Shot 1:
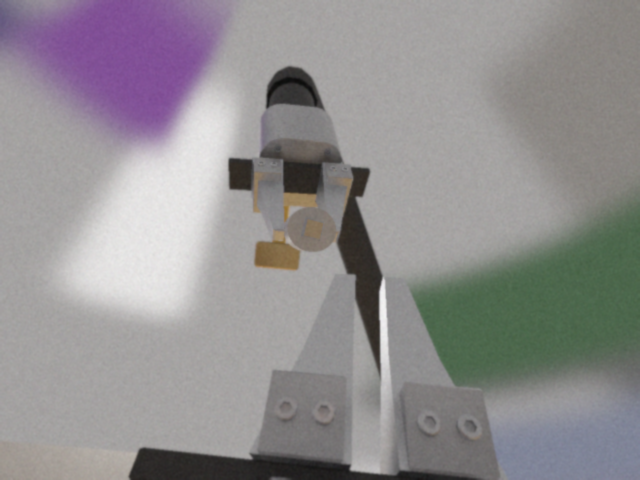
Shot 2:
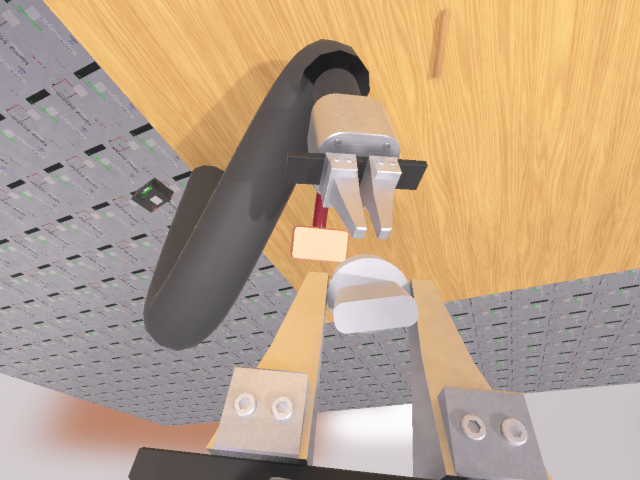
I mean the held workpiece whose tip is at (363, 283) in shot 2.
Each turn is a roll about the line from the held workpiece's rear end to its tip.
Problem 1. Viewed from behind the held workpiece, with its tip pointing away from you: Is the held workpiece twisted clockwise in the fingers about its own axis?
No
